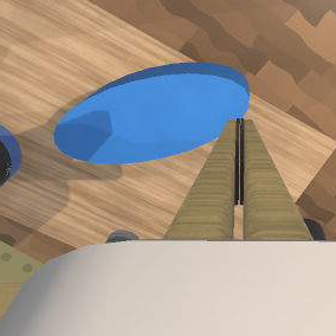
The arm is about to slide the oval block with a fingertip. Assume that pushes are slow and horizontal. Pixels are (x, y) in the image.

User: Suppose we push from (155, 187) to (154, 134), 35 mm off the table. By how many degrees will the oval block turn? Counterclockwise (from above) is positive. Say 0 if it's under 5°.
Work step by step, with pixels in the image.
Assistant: In the image, it goes mostly up.
The center of mass is at (156, 111). Projected to the push's height, it's at (151, 118).
The push's line passes through the center of mass.
Pushing up, through the center of mass, slides it with almost no turn.
Answer: 0
